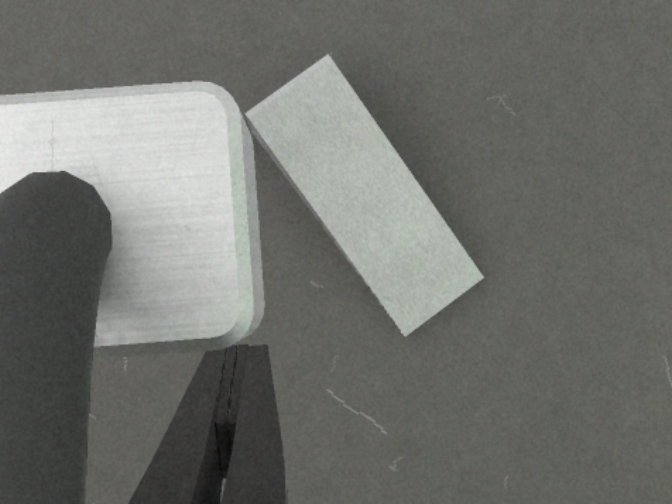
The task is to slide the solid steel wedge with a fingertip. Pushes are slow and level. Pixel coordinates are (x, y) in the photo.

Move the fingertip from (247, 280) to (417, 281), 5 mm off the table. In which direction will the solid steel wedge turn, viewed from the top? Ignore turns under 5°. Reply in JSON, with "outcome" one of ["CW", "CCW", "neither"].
{"outcome": "CCW"}

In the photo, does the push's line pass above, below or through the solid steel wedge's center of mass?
Below it

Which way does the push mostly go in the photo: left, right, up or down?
right
